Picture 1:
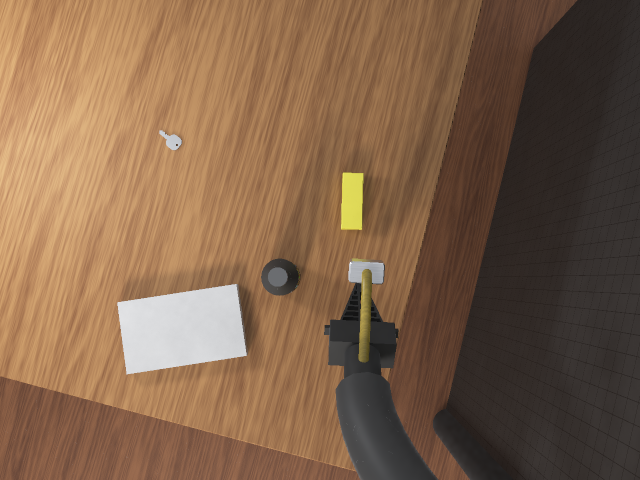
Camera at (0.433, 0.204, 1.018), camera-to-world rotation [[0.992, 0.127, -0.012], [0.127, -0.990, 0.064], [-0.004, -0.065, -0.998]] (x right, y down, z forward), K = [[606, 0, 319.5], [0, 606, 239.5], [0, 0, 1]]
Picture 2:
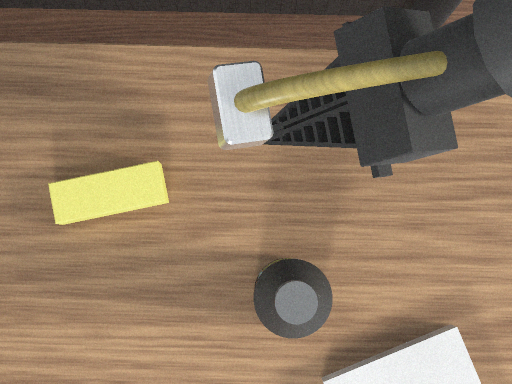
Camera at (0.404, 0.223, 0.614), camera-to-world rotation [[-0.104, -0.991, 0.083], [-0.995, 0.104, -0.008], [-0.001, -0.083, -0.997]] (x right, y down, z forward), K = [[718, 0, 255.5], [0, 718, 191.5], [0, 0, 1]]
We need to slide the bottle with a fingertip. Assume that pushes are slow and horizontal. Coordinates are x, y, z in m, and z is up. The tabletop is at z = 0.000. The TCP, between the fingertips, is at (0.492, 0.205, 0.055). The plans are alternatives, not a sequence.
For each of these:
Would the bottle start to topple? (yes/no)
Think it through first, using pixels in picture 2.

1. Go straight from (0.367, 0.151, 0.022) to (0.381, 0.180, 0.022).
Center of mass: (290, 295)
Path: (348, 287) to (310, 273)
The push is 0.022 m up, and the edge of the base is 0.028 m past the center of mass.
Tipping takes table friction over about 1.3, and most tables have less.
Answer: no

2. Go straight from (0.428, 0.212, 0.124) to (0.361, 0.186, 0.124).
Center of mass: (290, 295)
Path: (268, 215) to (316, 308)
The push is 0.124 m up, and the edge of the base is 0.028 m past the center of mass.
Tipping takes table friction over about 0.2, and most tables have more.
Answer: yes
